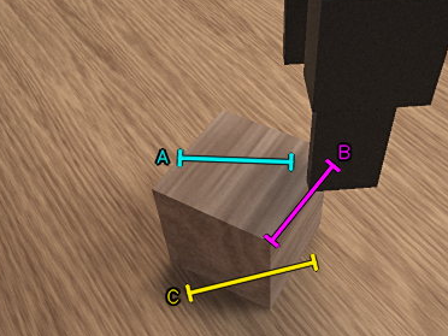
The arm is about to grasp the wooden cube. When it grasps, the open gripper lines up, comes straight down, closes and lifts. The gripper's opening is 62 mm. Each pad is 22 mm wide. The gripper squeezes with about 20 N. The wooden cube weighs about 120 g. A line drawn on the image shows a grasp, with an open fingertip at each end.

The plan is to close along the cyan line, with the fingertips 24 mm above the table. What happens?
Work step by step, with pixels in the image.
Open fingertips: [180, 158] and [291, 162]
Way in: clear.
The fingers overlap it by 36 mm from their tips.
They meet a corner or a slope.
That's too steep for friction to hold.
Answer: It slips out as the fingers close.
